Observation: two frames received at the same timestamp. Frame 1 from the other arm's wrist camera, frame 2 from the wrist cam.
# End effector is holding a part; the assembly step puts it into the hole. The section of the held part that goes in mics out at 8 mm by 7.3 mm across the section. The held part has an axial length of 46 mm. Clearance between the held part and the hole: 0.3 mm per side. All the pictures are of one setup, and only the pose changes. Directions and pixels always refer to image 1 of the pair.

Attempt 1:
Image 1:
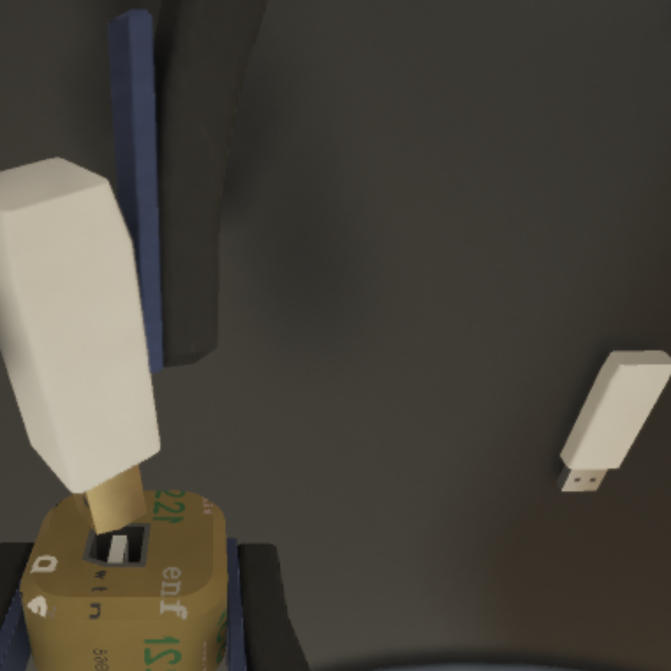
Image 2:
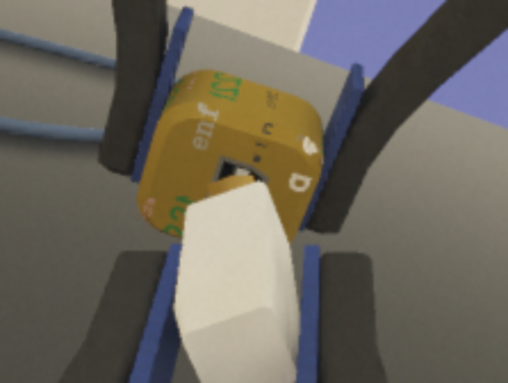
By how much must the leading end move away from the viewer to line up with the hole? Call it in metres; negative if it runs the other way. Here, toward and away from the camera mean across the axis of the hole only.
0.0042
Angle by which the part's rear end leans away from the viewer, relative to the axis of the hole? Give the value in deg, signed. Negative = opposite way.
-10
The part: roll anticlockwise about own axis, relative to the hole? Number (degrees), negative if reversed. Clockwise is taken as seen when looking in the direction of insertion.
37
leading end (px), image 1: [110, 510]
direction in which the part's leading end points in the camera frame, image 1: [0.06, 0.76, 0.64]

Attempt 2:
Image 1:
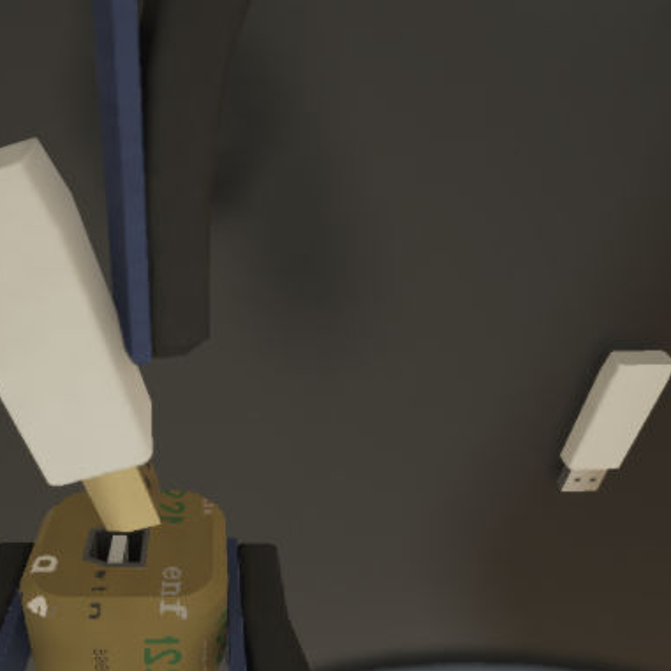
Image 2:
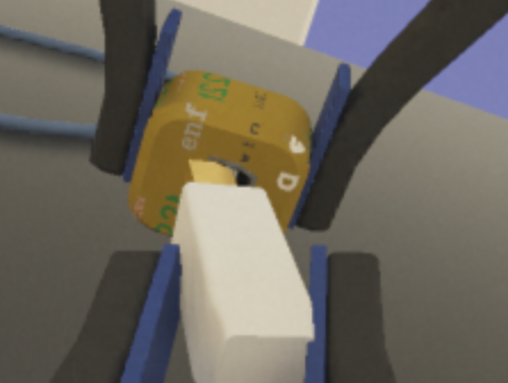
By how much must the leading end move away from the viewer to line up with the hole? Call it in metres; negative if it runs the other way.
0.0081
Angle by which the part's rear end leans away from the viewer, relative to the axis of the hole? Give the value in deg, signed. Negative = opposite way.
-5
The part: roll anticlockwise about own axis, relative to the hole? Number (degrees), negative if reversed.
4
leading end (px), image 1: [134, 510]
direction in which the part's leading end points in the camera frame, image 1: [0.25, 0.77, 0.58]

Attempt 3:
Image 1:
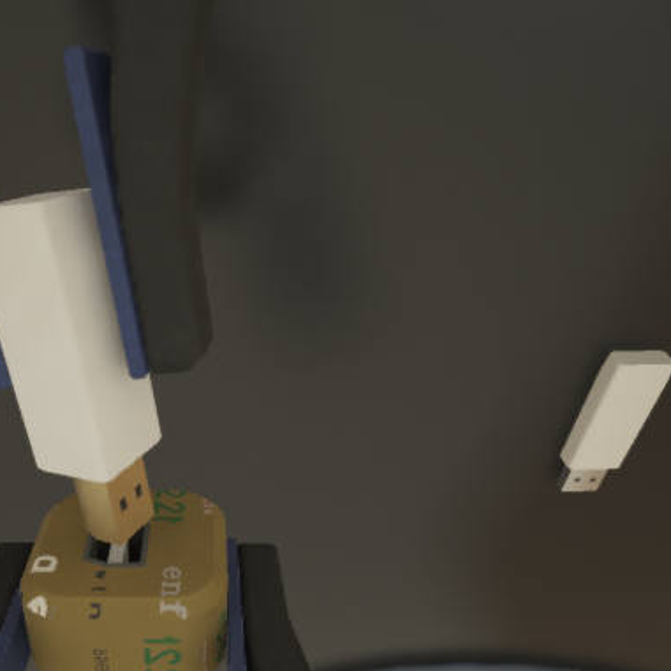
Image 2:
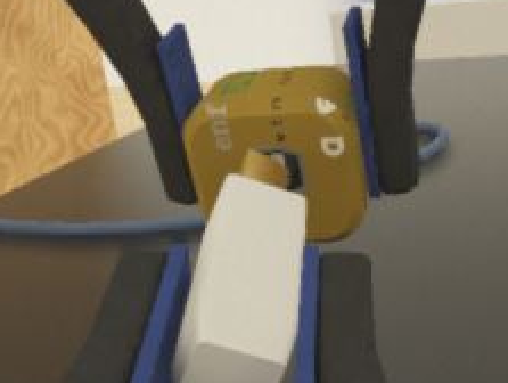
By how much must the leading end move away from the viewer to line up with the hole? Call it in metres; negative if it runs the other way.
0.0032
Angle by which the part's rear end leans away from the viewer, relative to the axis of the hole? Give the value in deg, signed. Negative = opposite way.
5
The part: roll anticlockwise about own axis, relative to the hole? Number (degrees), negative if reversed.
-30
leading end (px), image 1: [118, 525]
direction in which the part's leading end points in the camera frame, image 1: [0.14, 0.89, 0.43]

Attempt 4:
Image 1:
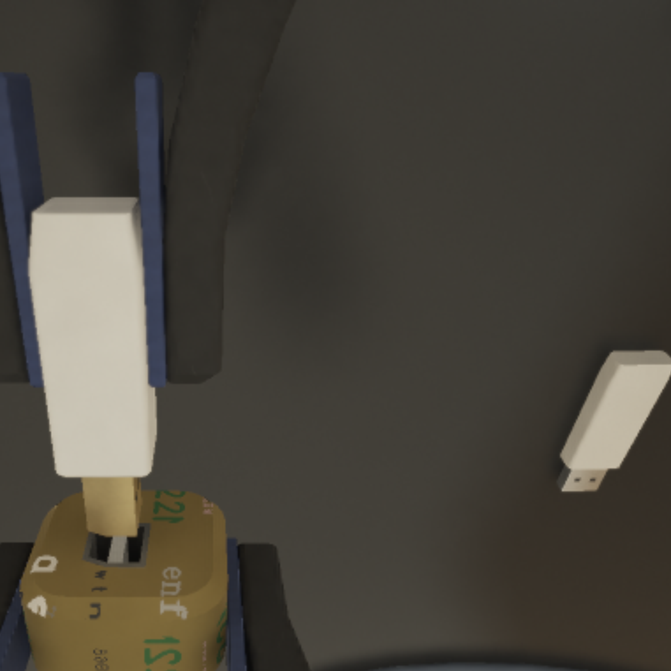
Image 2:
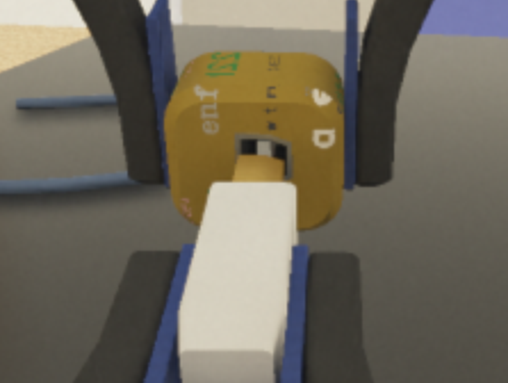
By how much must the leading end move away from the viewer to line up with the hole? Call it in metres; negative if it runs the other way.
0.0000
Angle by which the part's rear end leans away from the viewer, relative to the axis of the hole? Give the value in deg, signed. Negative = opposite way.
0
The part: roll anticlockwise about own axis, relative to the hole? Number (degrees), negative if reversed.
0
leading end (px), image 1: [115, 520]
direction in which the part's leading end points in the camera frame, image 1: [0.00, 0.87, 0.49]
